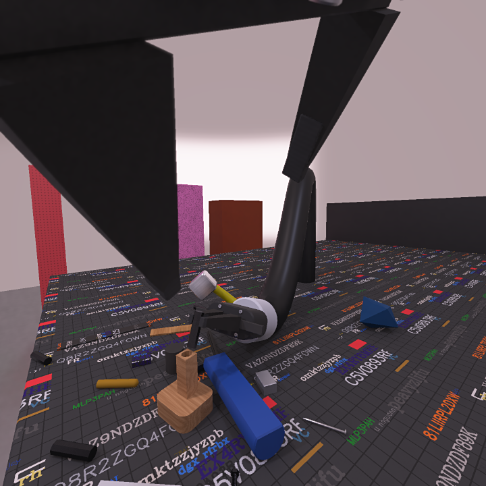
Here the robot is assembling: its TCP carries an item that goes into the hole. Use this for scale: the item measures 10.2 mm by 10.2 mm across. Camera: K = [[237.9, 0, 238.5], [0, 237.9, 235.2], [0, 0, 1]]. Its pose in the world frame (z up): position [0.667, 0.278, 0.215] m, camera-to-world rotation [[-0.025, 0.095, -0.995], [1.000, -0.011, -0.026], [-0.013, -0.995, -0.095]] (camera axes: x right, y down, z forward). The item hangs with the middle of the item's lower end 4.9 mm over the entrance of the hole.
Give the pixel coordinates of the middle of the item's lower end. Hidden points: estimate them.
[191, 346]
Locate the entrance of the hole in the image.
[186, 353]
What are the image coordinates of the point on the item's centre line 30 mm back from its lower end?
[197, 319]
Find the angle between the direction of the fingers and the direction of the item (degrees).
90.0 degrees
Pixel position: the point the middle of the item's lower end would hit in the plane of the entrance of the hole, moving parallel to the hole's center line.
[191, 351]
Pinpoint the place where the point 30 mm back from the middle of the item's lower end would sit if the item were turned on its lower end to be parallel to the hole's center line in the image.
[190, 320]
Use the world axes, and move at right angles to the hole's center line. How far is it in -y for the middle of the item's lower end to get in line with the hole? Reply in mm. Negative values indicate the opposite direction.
4.5
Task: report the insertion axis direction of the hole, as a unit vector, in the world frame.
[0.00, 0.00, -1.00]
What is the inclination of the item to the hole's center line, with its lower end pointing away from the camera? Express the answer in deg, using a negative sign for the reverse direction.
-14.7
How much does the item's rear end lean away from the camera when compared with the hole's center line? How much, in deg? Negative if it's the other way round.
14.7
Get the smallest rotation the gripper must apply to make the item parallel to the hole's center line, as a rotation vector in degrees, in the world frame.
[12, 18, 0]
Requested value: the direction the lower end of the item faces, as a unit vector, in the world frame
[0.30, -0.20, -0.93]
